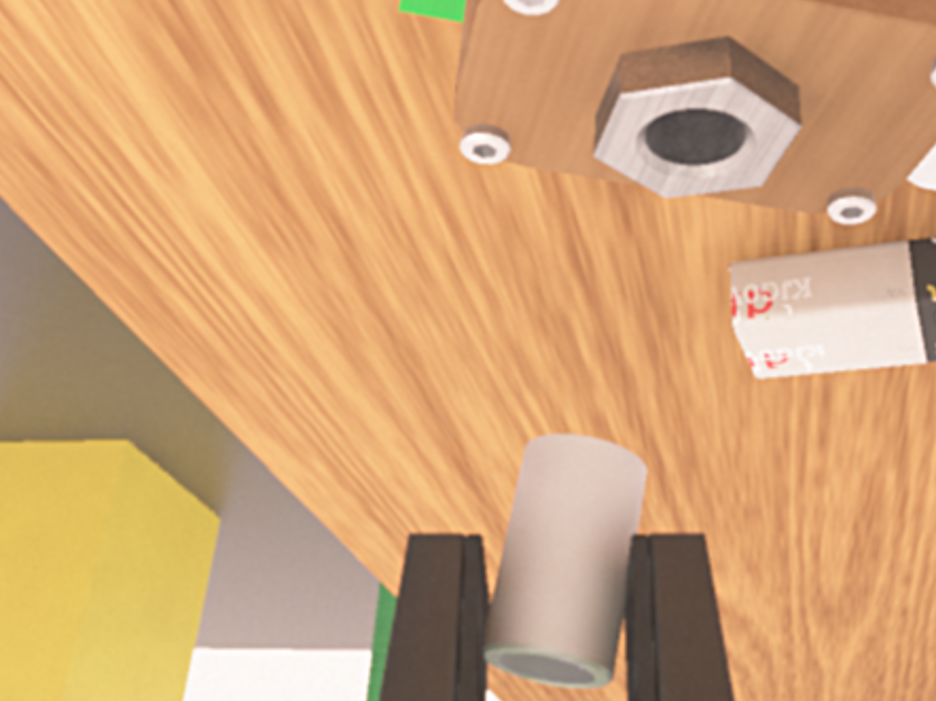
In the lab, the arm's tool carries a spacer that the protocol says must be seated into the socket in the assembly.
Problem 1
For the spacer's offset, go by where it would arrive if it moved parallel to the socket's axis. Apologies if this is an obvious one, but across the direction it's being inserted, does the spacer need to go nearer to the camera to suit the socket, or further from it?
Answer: further

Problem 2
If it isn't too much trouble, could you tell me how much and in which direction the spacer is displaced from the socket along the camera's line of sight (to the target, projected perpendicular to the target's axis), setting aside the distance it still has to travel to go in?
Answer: 7.4 mm toward the camera

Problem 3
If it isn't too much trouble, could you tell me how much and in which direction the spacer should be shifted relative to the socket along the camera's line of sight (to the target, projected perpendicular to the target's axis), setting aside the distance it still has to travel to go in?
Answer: 7.4 mm away from the camera

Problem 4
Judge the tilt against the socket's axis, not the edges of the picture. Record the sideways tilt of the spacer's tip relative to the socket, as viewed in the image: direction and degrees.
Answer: Right, 8°

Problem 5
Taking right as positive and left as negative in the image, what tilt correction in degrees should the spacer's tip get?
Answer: -8°

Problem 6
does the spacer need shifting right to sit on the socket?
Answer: yes

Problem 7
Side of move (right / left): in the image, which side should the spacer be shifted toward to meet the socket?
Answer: Right
